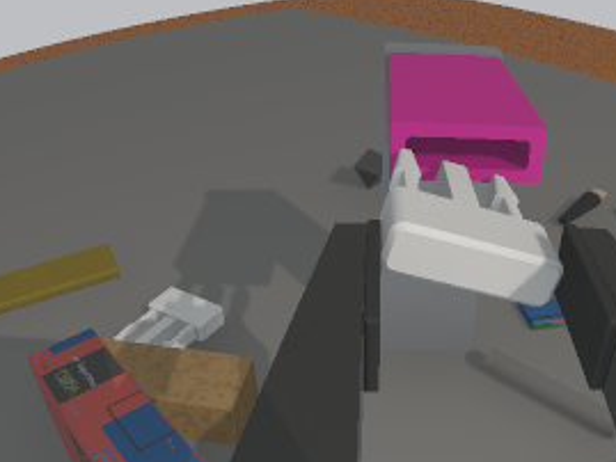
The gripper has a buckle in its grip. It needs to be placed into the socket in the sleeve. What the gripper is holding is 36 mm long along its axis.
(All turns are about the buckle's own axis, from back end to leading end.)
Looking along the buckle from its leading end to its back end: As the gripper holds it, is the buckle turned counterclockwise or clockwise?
Counterclockwise
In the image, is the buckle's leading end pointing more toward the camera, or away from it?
Away
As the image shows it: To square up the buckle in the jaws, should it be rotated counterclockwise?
Yes
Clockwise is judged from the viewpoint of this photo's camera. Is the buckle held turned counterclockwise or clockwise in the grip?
Clockwise
